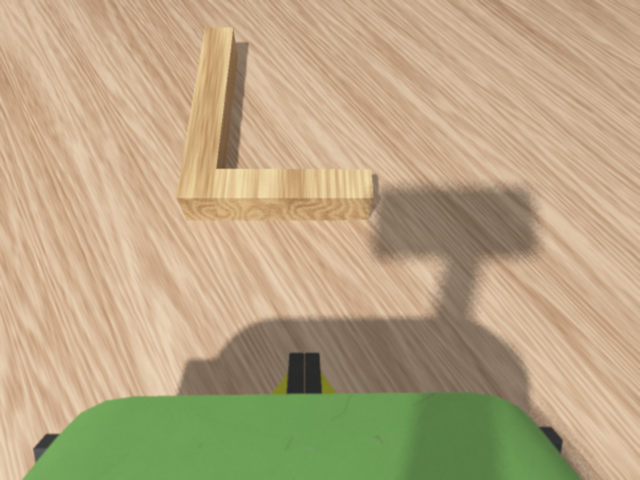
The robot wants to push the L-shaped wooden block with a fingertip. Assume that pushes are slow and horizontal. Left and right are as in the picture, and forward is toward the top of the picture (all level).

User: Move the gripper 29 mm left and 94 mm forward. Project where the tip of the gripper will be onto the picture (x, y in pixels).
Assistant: (248, 162)

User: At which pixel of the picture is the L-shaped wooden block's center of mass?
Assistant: (241, 143)

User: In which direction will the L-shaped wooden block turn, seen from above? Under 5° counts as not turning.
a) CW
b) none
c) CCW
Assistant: b

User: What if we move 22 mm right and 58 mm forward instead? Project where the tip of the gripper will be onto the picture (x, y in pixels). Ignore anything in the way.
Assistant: (355, 227)

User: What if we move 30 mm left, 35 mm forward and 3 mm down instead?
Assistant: (233, 278)

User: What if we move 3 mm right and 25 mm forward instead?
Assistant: (313, 298)
